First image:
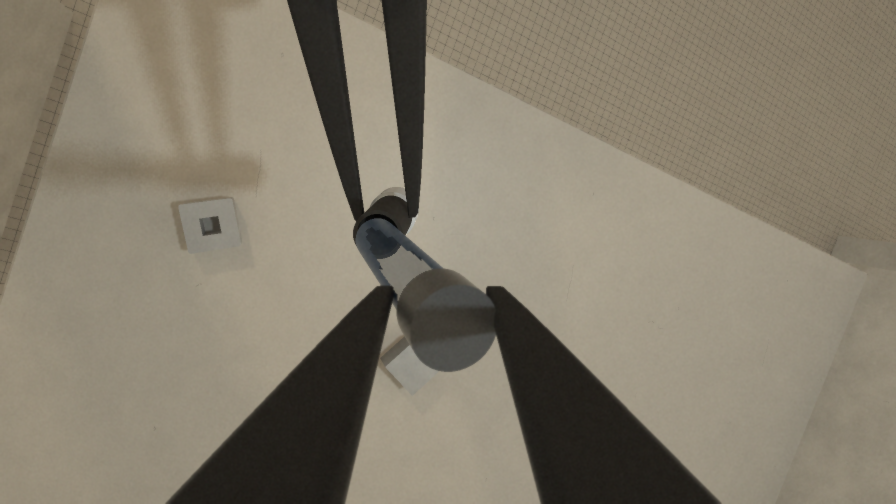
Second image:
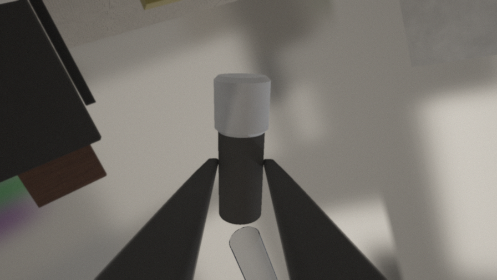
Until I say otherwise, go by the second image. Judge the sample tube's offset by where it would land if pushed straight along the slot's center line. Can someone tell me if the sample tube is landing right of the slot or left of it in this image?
It's landing right of it.
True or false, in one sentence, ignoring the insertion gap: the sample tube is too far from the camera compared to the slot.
False, it is not too far from the camera.
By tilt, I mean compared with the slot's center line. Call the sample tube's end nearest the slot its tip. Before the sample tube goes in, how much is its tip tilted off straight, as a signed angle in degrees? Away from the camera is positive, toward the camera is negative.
-2°
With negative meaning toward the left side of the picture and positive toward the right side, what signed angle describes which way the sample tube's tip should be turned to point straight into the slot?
+20°
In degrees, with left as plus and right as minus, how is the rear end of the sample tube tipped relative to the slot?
-20°
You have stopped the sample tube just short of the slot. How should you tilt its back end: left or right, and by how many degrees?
Left, 20°
